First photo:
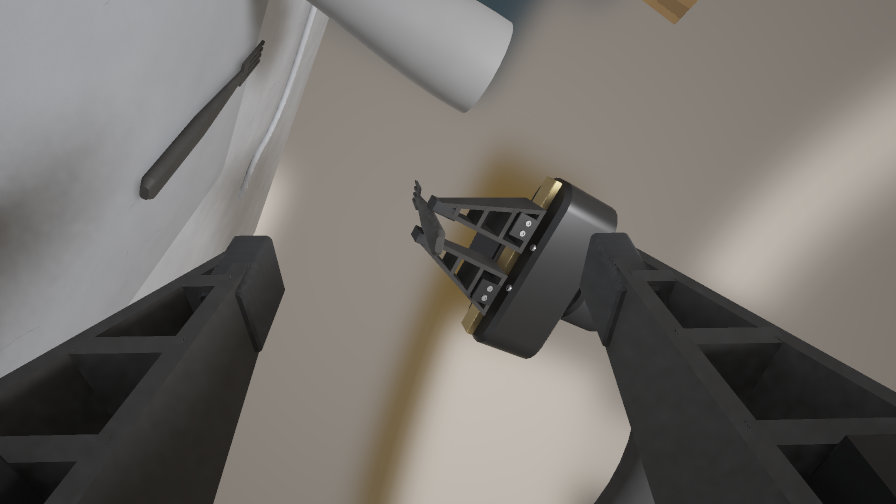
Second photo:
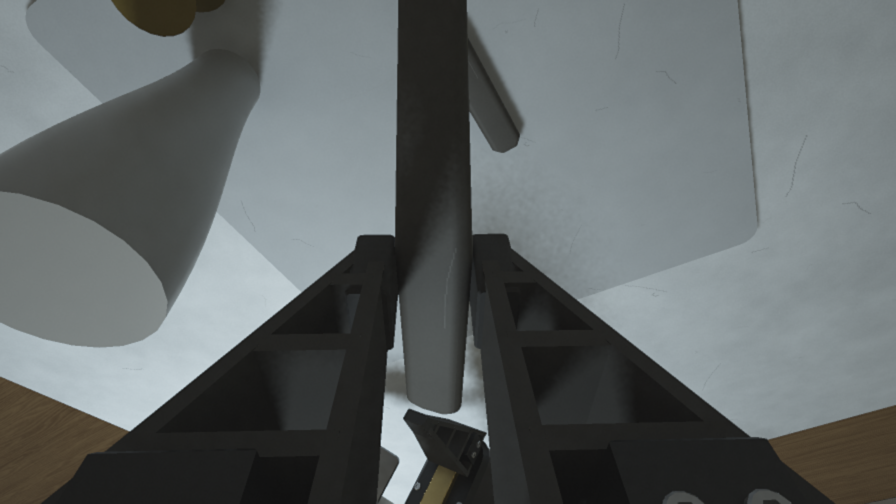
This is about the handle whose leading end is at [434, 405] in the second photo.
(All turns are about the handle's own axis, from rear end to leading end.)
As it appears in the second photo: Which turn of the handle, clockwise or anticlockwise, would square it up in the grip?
anticlockwise
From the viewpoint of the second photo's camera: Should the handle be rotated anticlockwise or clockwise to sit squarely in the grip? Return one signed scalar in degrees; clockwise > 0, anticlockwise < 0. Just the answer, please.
-18
